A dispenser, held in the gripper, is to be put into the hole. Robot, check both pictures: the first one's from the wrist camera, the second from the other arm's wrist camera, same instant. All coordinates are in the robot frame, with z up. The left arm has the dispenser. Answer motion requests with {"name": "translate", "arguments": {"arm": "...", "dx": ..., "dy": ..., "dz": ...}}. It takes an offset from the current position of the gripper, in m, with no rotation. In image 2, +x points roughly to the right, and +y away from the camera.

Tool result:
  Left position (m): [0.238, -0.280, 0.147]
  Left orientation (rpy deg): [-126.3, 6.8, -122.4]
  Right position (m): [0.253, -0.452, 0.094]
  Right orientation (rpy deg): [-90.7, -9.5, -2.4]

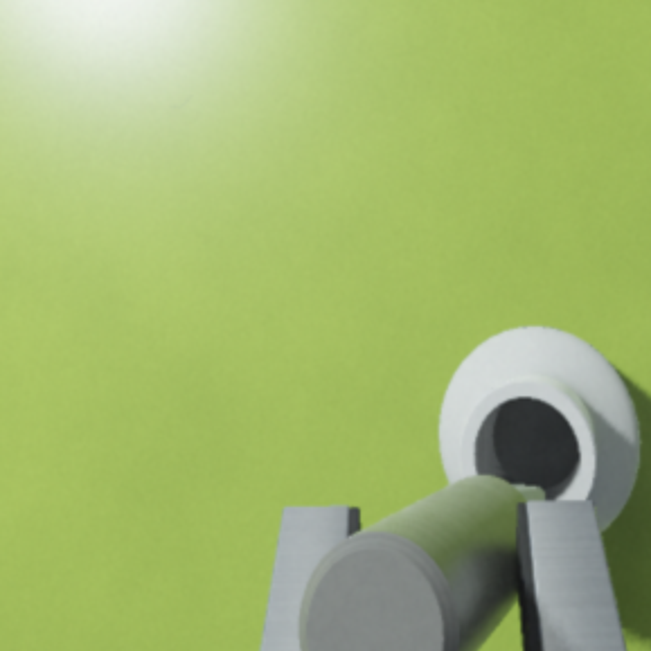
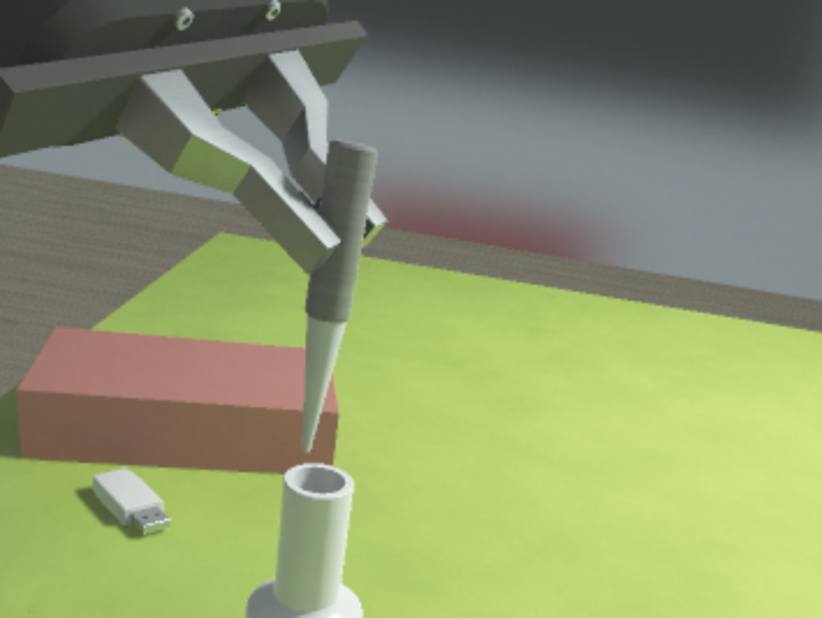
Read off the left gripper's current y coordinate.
-0.280
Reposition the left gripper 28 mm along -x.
{"name": "translate", "arguments": {"arm": "left", "dx": -0.028, "dy": 0.000, "dz": 0.000}}
